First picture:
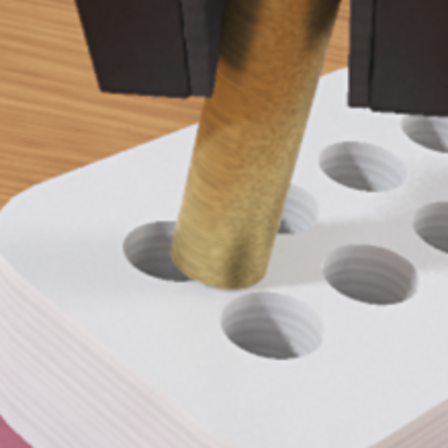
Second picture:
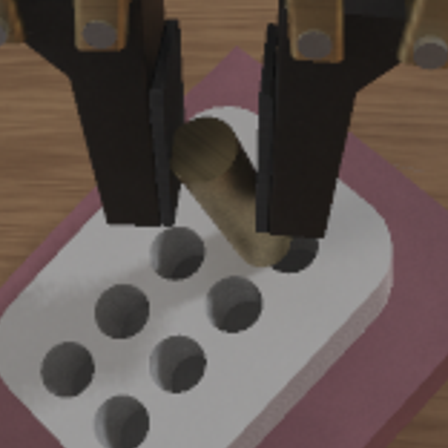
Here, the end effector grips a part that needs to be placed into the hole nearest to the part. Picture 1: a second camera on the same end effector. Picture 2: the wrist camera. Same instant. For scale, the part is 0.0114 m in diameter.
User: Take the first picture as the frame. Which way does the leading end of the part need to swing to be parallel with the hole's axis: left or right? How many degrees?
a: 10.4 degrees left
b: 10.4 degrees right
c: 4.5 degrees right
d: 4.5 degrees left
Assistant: c
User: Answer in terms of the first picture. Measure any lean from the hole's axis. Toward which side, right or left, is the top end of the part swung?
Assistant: right
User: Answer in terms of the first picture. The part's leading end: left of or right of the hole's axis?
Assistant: right
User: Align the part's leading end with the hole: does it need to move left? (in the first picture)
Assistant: yes
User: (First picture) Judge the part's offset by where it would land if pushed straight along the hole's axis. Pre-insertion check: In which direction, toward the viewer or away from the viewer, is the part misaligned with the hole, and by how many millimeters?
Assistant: Toward the viewer, 1.0 mm
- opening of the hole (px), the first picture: (173, 250)
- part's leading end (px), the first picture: (219, 258)
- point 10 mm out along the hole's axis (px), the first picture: (182, 178)
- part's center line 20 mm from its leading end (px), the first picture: (255, 111)
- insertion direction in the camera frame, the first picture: [-0.17, 0.76, 0.63]
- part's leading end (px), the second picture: (263, 240)
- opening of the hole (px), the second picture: (289, 245)
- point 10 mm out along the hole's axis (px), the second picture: (284, 229)
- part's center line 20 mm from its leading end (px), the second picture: (240, 206)
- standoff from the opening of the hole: 0.6 mm
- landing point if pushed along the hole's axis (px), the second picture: (263, 241)
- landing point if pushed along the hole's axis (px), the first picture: (218, 262)
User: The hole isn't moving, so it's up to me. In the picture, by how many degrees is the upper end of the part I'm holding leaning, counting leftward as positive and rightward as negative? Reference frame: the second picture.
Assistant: 4.3°
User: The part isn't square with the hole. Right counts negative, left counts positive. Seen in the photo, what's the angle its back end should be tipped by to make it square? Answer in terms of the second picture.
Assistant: -4.3°
